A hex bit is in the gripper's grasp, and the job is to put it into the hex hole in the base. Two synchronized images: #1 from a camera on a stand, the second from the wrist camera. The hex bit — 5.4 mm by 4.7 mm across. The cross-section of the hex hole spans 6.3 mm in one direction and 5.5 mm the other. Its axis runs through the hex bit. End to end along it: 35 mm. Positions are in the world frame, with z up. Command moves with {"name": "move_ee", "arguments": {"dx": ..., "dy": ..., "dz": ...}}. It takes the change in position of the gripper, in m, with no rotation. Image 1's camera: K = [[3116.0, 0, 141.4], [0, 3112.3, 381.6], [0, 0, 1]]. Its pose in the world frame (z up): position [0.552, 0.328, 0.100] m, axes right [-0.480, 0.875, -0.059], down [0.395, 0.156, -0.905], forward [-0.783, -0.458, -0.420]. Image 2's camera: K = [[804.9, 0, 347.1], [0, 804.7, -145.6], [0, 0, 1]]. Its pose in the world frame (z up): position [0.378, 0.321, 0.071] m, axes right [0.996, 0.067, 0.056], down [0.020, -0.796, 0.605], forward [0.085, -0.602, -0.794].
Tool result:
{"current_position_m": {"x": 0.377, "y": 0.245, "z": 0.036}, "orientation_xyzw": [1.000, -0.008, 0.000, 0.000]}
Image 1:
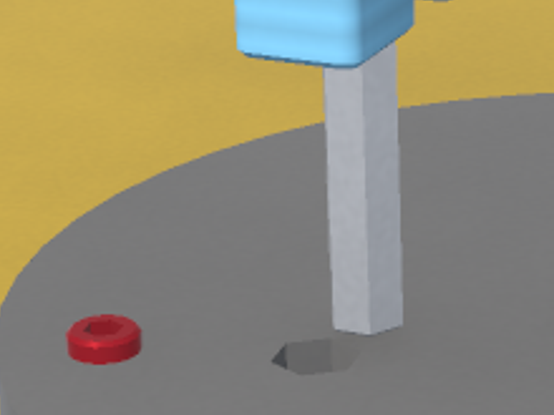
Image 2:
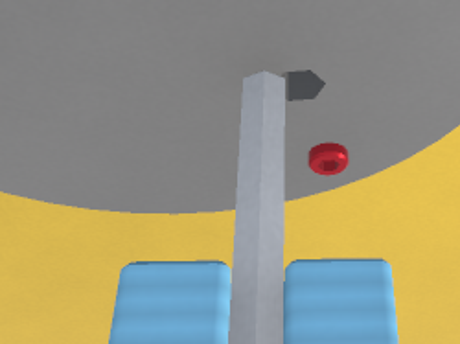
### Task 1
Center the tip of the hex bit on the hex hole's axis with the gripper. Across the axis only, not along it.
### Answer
{"name": "move_ee", "arguments": {"dx": 0.004, "dy": -0.002, "dz": 0.000}}
